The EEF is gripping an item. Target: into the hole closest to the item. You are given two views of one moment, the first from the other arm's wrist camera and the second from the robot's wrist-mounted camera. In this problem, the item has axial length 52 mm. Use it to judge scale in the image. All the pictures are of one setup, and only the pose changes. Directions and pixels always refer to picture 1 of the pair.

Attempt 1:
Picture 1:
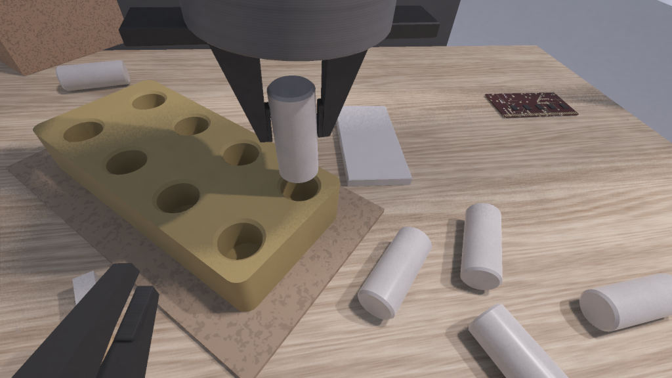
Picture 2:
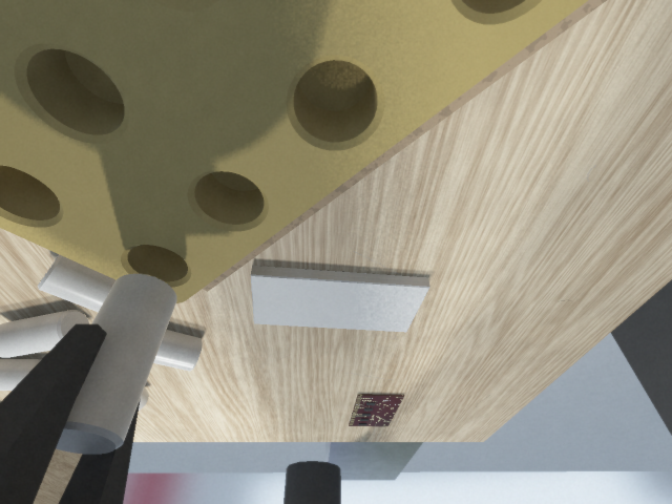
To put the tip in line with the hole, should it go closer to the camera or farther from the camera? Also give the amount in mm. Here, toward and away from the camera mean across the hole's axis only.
closer, 0.1 mm
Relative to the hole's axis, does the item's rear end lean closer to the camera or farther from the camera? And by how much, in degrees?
closer, 0.6°
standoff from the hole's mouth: 11.2 mm

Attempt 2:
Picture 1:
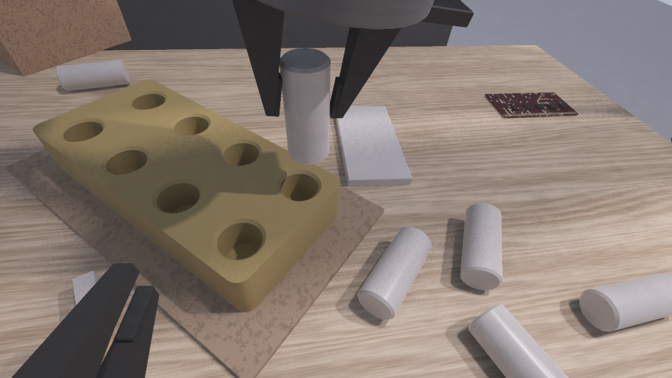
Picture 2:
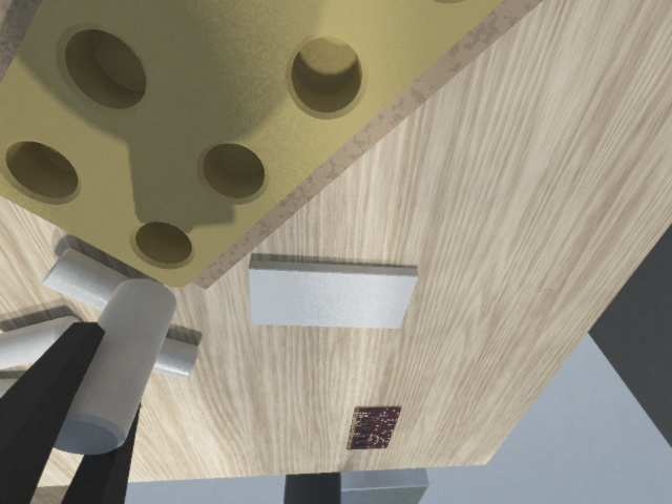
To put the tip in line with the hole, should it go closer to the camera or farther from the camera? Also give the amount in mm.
closer, 0.7 mm
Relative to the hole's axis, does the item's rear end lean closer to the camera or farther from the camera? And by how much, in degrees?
closer, 0.4°
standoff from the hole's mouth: 23.7 mm

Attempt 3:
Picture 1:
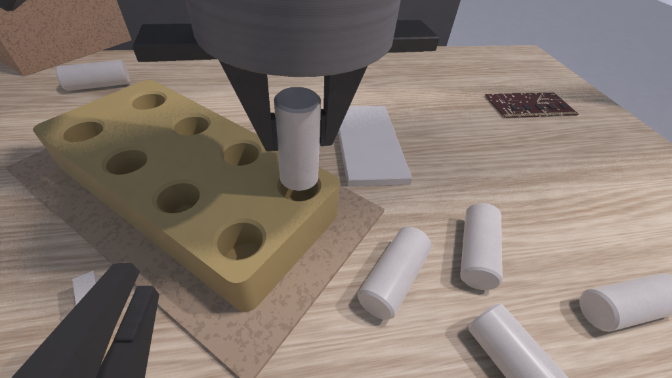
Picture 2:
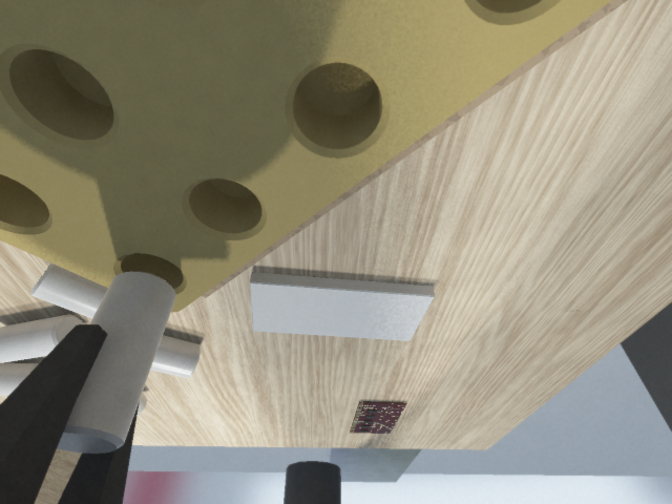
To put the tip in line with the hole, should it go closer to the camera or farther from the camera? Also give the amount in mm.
0.0 mm
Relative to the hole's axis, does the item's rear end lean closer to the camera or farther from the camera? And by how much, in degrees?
0.0°
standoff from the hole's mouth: 5.3 mm

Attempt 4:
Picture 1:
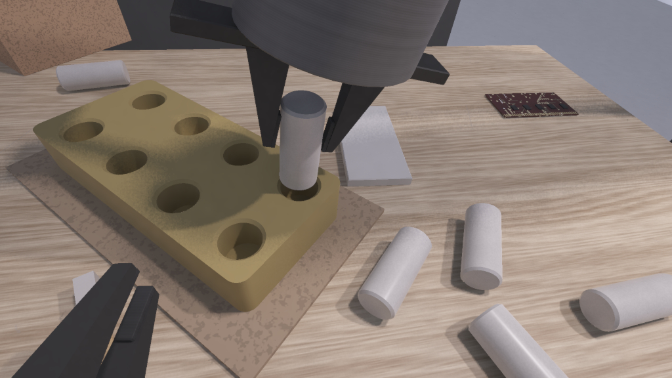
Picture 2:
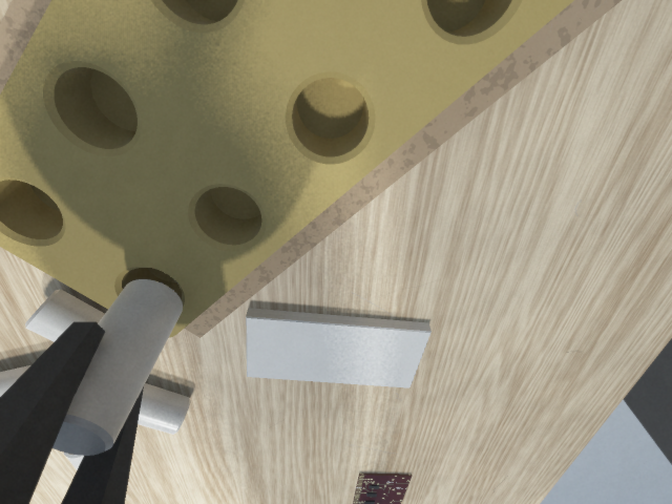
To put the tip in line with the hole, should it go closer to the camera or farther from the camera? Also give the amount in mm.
closer, 3.0 mm
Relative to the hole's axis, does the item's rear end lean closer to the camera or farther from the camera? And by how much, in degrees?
closer, 2.9°
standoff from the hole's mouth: 3.0 mm
